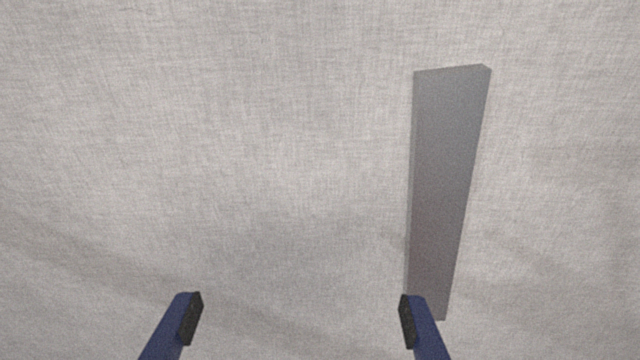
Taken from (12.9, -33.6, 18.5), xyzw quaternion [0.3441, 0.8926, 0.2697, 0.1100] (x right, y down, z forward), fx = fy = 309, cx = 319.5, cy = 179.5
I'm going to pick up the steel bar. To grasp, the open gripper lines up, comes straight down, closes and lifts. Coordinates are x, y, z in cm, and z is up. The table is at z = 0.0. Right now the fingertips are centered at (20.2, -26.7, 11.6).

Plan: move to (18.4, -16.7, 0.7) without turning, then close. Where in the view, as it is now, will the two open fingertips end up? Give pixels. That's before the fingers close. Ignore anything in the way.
(369, 224) and (463, 226)

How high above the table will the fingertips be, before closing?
0.7 cm

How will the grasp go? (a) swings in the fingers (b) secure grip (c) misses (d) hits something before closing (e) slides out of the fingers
b

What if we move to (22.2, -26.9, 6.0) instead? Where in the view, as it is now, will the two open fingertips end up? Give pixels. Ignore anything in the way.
(210, 220) and (344, 222)

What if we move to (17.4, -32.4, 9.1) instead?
(134, 116) and (355, 119)
